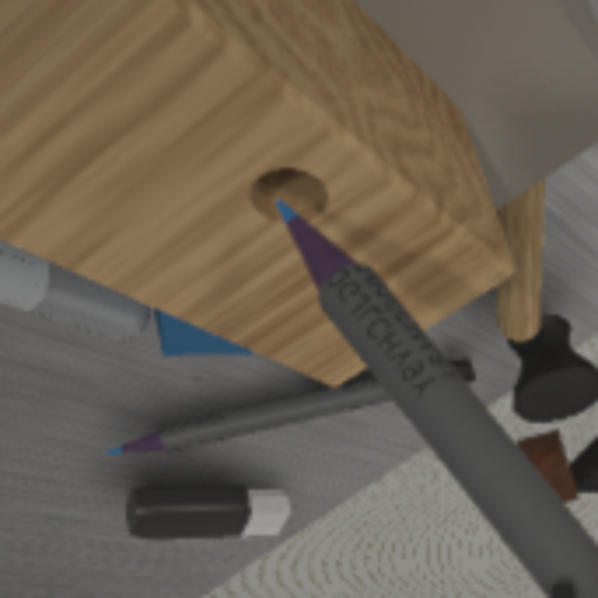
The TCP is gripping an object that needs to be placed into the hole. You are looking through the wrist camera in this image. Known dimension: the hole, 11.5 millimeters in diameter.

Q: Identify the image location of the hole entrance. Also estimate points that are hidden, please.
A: [289, 196]
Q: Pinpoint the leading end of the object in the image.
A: [278, 202]
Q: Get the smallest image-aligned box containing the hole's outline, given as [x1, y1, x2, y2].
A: [249, 168, 328, 223]
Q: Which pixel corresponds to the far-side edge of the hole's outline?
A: [296, 223]
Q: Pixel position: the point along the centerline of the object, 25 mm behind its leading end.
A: [373, 320]
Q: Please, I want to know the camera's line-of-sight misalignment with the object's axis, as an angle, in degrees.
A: 44
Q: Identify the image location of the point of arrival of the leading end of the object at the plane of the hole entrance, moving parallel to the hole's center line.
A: [266, 155]
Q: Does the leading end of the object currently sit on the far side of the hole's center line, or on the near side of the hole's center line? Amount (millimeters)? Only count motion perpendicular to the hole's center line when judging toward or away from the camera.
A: 8 mm to the near side
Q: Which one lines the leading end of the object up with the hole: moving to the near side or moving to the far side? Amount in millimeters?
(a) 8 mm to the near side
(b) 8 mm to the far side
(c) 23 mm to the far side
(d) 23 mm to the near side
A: b
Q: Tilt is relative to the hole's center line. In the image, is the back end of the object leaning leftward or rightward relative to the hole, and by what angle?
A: Rightward, 19°
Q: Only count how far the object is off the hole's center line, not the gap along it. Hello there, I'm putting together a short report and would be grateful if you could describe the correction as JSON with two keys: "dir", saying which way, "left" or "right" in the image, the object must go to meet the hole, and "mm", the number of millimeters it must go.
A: {"dir": "right", "mm": 2}
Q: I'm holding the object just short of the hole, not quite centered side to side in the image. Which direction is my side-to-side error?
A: Leftward.
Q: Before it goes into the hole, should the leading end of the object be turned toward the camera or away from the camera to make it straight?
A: toward
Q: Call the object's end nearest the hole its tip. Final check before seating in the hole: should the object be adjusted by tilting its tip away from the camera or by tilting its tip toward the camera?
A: It should be adjusted by tilting its tip 6° toward the camera.
